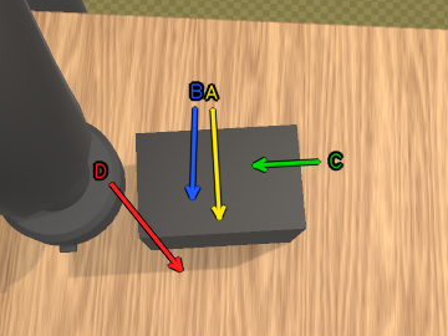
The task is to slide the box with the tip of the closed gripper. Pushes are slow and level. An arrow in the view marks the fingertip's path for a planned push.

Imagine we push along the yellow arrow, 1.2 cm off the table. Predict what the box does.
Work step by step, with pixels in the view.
The push goes from (212, 110) to (219, 217).
In the view, it goes mostly down.
The center of mass is at (218, 192). Projected to the push's height, it's at (218, 199).
The push's line passes through the center of mass.
Pushing down, through the center of mass, slides it with almost no turn.
Answer: It slides along with almost no turn.
